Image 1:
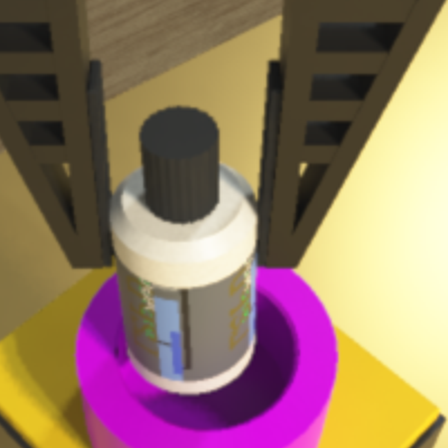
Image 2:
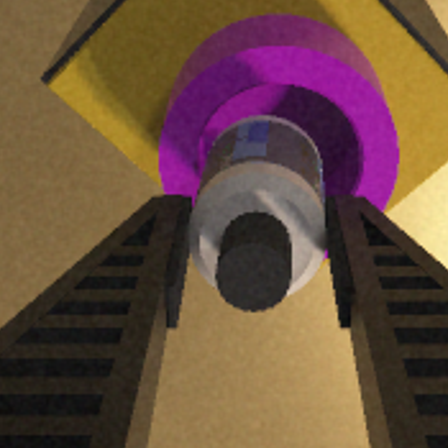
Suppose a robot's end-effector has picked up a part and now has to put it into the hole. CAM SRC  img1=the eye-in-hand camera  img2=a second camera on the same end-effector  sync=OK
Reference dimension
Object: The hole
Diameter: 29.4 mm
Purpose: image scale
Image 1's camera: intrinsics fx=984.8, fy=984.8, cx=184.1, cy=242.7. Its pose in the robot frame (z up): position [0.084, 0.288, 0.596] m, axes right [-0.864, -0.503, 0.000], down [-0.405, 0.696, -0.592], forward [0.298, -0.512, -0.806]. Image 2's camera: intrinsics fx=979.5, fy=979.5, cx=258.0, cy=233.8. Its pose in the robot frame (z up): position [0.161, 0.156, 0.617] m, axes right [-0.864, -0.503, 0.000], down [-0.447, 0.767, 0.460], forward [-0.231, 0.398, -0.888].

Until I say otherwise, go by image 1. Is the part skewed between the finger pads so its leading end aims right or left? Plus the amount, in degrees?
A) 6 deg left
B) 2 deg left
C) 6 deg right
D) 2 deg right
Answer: D
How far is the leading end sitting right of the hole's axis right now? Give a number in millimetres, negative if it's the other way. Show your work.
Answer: Leading end at (190, 346), hole at (206, 346)
Gap along the axis ≈ 1.0 mm
Pushed straight in, it lands at (190, 349)
Its miss has a component of 16.1 px left
Scale that way ≈ 6.04 px/mm
Offset = 16.1 / 6.04 = 2.7 mm
Answer: -2.7
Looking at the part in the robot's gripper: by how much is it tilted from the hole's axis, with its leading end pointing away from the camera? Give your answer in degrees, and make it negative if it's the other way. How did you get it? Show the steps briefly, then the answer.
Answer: If it were straight, the part would be seen about 30° from end-on
It's seen about 36° from end-on
Its rear end leans 36 - 30 = 6° away from the camera, so its leading end points toward the camera
Answer: -6
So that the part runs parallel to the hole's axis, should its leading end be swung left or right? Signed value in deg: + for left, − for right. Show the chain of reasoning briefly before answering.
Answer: Leading end at (190, 346)
30 mm back along its center line: (183, 223)
If it were straight, that would be at (191, 237)
The difference has a component of 8.2 px left
At about 7.1 px/mm, that's 8.2 / 7.1 = 1.2 mm
Its rear end leans asin(1.2 / 30) = 2° that way, so its leading end points right
Answer: 2
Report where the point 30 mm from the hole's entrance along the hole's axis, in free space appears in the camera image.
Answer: (210, 238)
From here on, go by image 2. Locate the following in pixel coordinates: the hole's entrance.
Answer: (278, 163)
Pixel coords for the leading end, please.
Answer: (263, 168)
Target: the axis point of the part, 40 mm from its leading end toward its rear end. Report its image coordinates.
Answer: (255, 256)
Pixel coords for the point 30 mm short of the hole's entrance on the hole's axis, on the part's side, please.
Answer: (282, 240)
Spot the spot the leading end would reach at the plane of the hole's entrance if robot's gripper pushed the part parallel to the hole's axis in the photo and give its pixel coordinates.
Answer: (263, 166)
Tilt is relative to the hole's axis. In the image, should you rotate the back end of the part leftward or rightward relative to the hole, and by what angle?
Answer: Rightward, 2°
